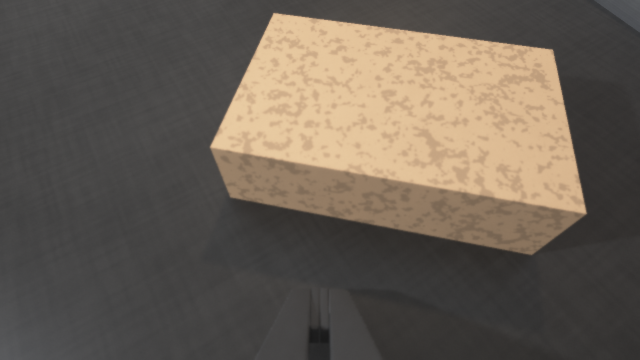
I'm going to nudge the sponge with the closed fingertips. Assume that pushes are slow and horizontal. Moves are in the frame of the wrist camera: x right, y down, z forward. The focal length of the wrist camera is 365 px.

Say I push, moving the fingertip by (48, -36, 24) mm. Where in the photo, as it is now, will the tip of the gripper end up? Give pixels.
(473, 155)

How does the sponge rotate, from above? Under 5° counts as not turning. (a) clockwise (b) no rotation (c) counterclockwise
c
